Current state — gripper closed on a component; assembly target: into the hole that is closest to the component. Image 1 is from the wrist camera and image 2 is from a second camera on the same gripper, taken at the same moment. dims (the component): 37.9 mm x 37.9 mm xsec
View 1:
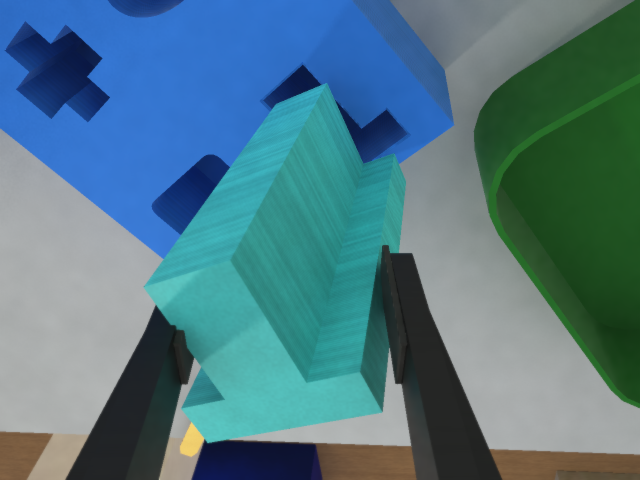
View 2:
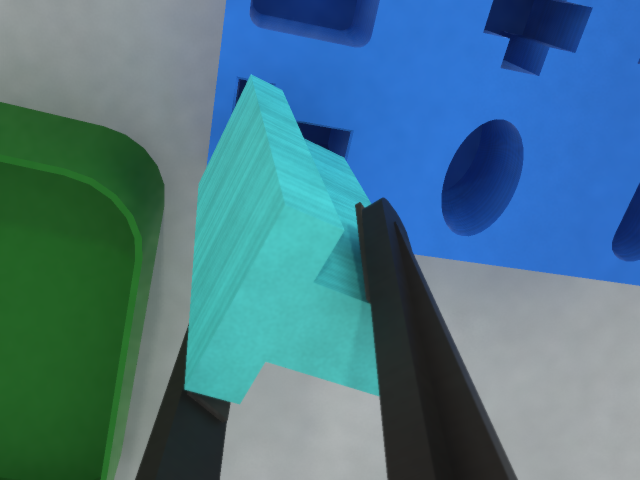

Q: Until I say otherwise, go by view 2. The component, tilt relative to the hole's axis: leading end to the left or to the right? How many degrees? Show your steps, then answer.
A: Leading end at [279, 156]
50 mm back along its center line: [300, 228]
If it were straight, that would be at [284, 226]
The difference has a component of 16.5 px to the right
At about 4.26 px/mm, that's 16.5 / 4.26 = 3.9 mm
Its rear end leans asin(3.9 / 50) = 4° that way, so its leading end points to the left
=> Left, 4°
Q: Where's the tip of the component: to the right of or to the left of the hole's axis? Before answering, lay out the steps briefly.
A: Leading end at [279, 156], hole at [288, 148]
Gap along the axis ≈ 10.0 mm
Pushed straight in, it lands at [278, 146]
Its miss has a component of 9.9 px to the left
Scale that way ≈ 3.03 px/mm
Offset = 9.9 / 3.03 = 3.3 mm
=> Left
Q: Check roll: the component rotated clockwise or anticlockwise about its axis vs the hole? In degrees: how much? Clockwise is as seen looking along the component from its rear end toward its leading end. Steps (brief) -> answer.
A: Across its leading end, its midline runs from [223, 131] to [331, 180]
Matched to the hole, that would run from [218, 148] to [337, 164]
So it's rolled about 17° clockwise
=> Clockwise, 17°
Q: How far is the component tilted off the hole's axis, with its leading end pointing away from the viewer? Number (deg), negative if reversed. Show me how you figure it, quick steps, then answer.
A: If it were straight, the component would be seen about 19° from end-on
It's seen about 21° from end-on
Its rear end leans 21 - 19 = 2° away from the viewer, so its leading end points toward the viewer
=> -2
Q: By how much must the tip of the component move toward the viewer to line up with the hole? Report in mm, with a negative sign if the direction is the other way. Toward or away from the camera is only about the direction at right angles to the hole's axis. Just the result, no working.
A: -0.8
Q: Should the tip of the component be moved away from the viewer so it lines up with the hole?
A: Yes
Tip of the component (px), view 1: [327, 148]
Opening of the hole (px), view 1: [323, 127]
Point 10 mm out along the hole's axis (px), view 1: [320, 141]
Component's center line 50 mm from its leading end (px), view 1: [292, 233]
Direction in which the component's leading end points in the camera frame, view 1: [0.17, -0.53, 0.83]
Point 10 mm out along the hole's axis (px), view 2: [290, 158]
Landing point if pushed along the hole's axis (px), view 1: [330, 134]
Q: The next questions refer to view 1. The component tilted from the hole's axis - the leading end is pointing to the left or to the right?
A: Right
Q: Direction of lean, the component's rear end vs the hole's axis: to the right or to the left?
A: Left
